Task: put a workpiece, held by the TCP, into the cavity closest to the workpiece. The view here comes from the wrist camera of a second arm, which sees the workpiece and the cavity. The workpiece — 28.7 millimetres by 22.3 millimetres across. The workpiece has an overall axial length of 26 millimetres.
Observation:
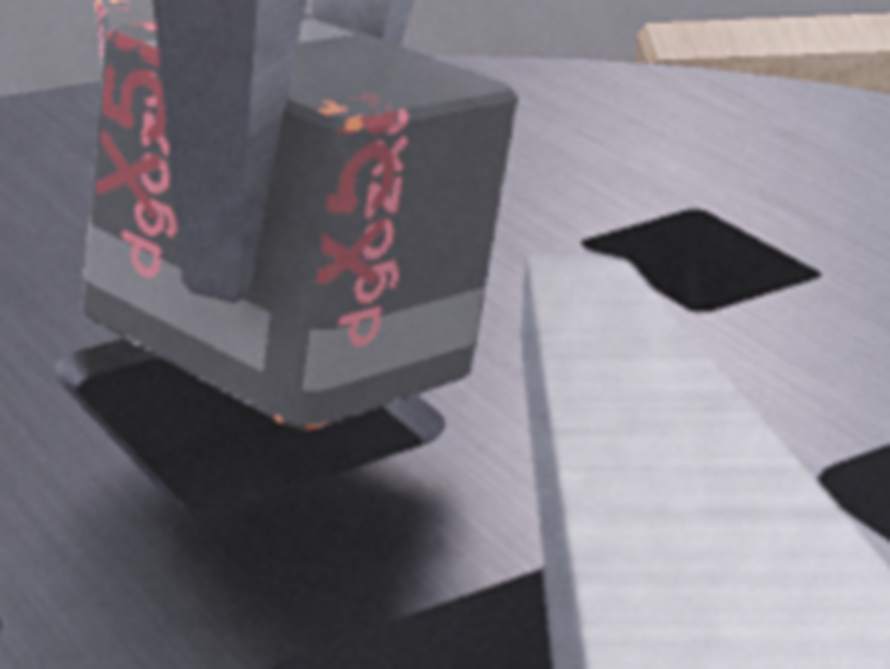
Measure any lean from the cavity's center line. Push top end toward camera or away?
toward
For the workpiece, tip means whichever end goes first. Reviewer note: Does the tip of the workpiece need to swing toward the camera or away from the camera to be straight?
The tip needs to swing 5° away from the camera.
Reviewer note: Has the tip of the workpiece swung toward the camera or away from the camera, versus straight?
The tip has swung 5° toward the camera.
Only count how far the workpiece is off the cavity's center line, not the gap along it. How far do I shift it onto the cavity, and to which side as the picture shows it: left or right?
3.0 mm to the left
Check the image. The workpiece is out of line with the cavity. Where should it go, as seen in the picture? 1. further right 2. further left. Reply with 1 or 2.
2
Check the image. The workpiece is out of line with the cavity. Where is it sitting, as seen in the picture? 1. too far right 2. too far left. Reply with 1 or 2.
1
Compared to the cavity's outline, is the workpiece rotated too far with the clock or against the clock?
against
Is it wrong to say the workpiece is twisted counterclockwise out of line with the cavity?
No
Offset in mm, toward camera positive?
7.4 mm
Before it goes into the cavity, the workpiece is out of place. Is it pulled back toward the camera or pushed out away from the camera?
Pulled back
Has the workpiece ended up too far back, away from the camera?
No
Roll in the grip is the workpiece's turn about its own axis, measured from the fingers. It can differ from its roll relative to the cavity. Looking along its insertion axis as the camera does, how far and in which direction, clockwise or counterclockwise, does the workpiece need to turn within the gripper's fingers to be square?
It needs to turn 26° counterclockwise in the fingers.
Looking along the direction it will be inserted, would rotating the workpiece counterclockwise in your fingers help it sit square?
Yes
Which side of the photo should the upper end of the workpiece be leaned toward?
The left.
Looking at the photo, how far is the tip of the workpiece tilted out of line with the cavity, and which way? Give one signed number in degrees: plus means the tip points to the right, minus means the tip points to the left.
-10°
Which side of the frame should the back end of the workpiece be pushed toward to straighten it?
Left
